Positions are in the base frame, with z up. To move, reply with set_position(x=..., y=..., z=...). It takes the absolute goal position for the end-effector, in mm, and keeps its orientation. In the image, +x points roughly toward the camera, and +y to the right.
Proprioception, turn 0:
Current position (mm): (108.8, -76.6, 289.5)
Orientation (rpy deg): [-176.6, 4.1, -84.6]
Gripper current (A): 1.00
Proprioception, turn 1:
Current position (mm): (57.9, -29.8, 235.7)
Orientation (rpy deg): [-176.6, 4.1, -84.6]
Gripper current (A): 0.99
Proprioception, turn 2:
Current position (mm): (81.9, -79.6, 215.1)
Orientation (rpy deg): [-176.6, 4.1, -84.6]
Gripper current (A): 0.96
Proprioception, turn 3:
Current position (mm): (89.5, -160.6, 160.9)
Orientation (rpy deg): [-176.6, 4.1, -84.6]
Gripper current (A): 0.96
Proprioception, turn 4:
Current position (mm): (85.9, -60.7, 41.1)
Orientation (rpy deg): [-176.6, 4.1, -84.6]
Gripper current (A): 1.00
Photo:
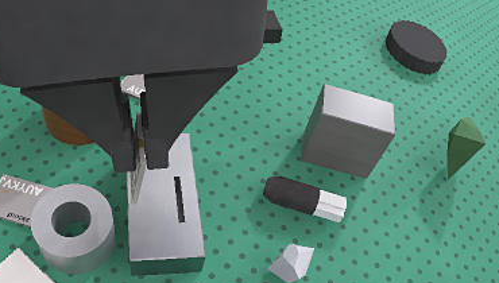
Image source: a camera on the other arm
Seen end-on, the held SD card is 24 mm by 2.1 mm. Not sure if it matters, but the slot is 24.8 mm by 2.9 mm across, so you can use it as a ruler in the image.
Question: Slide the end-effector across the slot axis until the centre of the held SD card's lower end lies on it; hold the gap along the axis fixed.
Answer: set_position(x=84.0, y=-39.8, z=41.1)
